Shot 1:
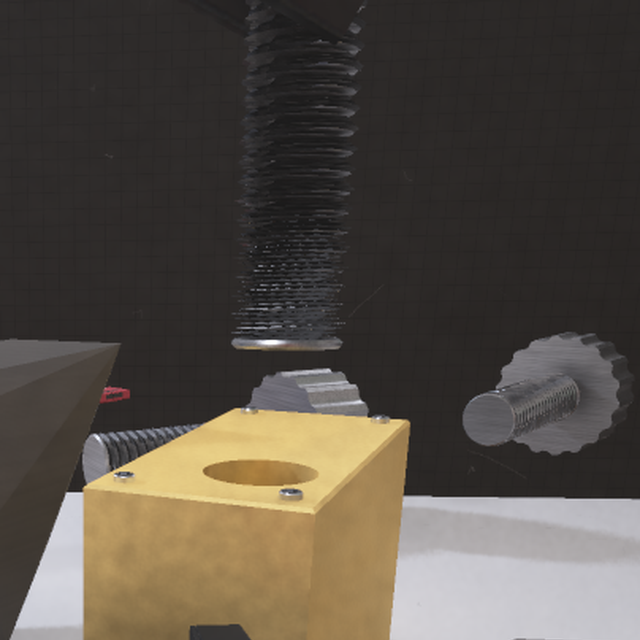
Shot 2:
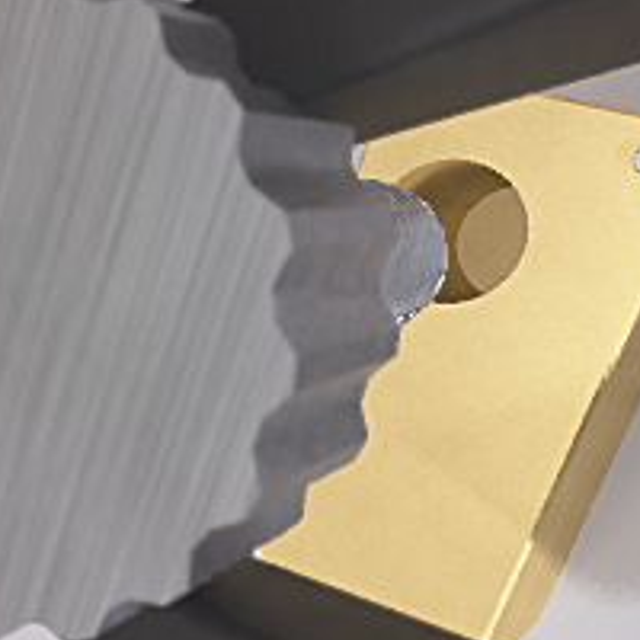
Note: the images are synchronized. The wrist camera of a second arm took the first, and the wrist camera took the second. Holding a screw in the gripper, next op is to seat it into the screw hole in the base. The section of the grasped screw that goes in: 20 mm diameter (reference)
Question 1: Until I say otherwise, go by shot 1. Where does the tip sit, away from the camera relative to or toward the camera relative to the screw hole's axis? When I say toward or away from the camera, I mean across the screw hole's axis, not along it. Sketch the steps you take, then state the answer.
Shot 1: tip at (286, 347), screw hole at (260, 472)
Shot 2: tip at (369, 255), screw hole at (446, 231)
Let g be the gap along the axis, d the offset away from shot 1's camera, and s the offset to the right in shot 1
s ≈ 3.3 mm
In shot 1 it looks 22.2 mm out along the axis: 0.97 g + 0.23 d = 22.2
In shot 2 it looks 4.8 mm across the axis (down is positive): 0.99 d + 0.15 s = 4.8
Solving: g = 21.9 mm, d = 4.3 mm
Final answer: Away
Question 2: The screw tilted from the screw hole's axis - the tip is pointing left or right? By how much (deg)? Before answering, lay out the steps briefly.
Tip at (286, 347)
30 mm back along its center line: (296, 169)
If it were straight, that would be at (296, 168)
The difference has a component of 0.2 px left
At about 6.03 px/mm, that's 0.2 / 6.03 = 0.0 mm
Its rear end leans asin(0.0 / 30) = 0° that way
Final answer: 0°
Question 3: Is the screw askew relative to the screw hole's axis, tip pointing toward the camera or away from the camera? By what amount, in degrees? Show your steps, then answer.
If it were straight, the screw would be seen about 83° from end-on
It's seen about 88° from end-on
Its rear end leans 88 - 83 = 5° away from the camera, so its tip points toward the camera
Final answer: Toward, 5°
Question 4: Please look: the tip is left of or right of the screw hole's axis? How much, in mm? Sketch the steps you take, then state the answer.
Tip at (286, 347), screw hole at (260, 472)
Gap along the axis ≈ 21.8 mm
Pushed straight in, it lands at (279, 467)
Its miss has a component of 18.5 px right
Scale that way ≈ 5.58 px/mm
Offset = 18.5 / 5.58 = 3.3 mm
Final answer: Right, 3.3 mm
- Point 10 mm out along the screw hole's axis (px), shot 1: (263, 417)
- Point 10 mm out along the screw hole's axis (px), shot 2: (426, 228)
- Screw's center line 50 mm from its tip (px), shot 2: (193, 279)
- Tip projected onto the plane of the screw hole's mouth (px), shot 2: (419, 260)
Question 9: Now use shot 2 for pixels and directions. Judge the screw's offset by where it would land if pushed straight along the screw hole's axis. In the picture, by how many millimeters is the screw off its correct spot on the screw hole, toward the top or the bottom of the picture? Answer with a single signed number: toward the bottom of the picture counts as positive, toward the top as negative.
+4.6 mm
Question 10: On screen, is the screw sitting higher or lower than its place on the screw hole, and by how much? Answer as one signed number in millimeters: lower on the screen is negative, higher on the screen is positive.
-4.6 mm
